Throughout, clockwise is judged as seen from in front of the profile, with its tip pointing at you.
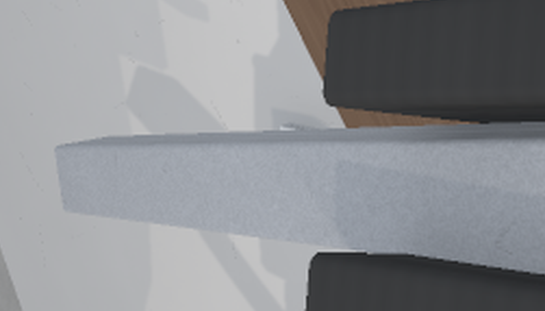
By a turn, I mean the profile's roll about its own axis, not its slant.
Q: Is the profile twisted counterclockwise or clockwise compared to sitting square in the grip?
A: Clockwise
